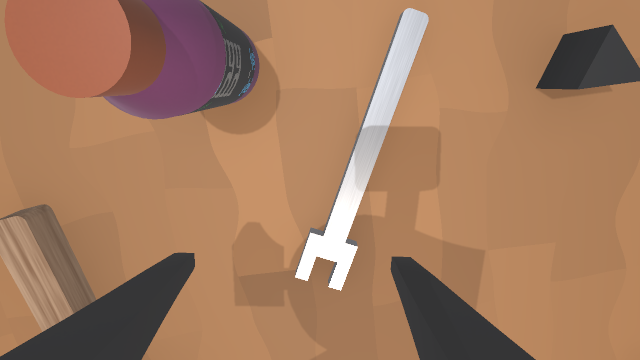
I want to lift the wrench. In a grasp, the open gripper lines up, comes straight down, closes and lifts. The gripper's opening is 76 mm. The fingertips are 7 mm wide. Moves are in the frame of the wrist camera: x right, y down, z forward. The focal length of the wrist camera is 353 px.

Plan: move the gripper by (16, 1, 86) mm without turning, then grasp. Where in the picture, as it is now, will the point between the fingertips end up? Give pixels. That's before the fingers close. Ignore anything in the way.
(328, 231)

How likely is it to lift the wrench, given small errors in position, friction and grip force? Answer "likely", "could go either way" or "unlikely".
could go either way

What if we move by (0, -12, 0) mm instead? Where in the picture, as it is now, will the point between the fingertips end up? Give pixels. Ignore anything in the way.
(293, 229)

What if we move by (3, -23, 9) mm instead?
(302, 200)

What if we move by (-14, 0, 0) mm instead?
(258, 261)

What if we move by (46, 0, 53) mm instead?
(386, 238)
